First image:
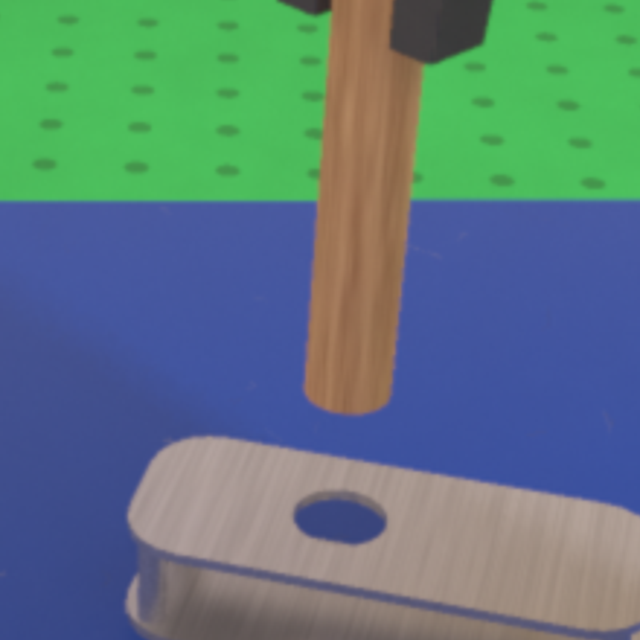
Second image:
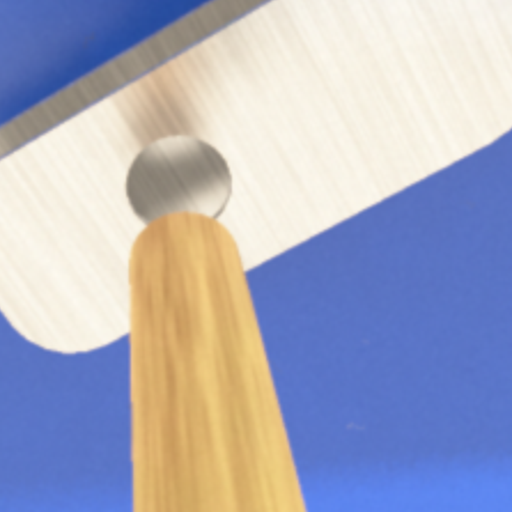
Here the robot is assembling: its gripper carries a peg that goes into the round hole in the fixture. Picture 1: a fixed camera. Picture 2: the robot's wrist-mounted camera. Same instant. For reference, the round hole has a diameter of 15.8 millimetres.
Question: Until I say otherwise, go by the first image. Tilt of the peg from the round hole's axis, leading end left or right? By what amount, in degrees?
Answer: 0°

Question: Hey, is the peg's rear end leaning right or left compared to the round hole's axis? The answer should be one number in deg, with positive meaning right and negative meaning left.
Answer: 0

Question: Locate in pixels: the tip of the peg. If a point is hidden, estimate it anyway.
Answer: (347, 390)

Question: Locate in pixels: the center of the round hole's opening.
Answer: (340, 517)

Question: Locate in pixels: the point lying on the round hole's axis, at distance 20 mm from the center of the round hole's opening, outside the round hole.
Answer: (349, 416)

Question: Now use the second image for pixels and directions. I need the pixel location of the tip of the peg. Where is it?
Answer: (184, 262)

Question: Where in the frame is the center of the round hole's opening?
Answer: (178, 186)

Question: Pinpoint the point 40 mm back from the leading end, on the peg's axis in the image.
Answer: (213, 473)

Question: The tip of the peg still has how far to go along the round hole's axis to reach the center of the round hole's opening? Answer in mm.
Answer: 24.6 mm

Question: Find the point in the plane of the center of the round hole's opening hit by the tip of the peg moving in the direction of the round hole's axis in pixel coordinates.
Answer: (173, 186)

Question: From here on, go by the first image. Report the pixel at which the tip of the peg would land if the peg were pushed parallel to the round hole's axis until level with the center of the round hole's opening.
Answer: (336, 515)

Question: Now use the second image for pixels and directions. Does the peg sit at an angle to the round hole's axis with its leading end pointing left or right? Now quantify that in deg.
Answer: 0°
